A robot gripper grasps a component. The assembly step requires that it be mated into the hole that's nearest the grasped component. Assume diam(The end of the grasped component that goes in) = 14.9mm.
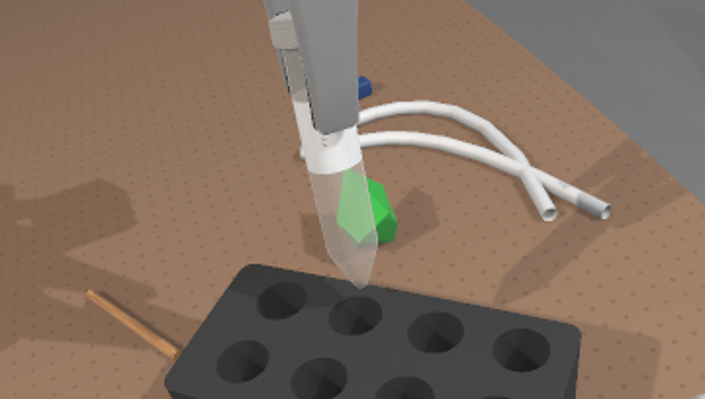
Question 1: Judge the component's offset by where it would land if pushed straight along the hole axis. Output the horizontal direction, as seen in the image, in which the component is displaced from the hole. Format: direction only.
right
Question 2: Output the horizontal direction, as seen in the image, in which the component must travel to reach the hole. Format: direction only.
left
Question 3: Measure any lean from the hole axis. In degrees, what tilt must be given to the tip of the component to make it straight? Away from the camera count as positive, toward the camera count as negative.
+10°
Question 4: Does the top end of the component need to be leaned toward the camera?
Yes
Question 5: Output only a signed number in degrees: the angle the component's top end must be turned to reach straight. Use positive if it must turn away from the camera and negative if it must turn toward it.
-10
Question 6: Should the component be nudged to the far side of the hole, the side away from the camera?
No
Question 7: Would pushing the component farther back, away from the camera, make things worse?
Yes
